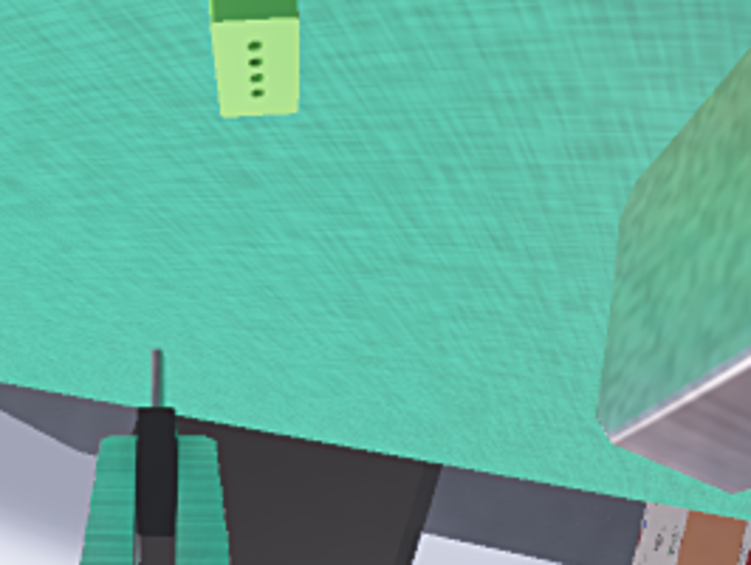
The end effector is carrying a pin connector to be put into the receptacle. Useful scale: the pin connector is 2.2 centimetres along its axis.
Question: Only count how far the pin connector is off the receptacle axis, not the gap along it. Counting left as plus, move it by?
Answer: -14 mm
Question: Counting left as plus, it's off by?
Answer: 14 mm
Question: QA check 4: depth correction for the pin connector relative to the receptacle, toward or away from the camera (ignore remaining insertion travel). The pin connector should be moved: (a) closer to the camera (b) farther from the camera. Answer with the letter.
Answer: a
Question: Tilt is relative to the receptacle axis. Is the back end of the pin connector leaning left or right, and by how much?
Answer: Left, 2°
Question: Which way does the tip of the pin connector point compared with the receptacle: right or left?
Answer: Right
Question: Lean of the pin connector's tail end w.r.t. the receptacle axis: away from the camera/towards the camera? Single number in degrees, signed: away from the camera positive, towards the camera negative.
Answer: 13
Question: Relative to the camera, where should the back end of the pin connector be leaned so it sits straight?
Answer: Toward the camera
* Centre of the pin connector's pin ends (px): (158,352)
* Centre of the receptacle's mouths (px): (257,71)
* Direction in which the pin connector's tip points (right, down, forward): [0.00, -1.00, 0.01]
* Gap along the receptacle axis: 34 mm
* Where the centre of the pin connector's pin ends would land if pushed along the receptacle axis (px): (154,119)
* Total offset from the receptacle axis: 18 mm
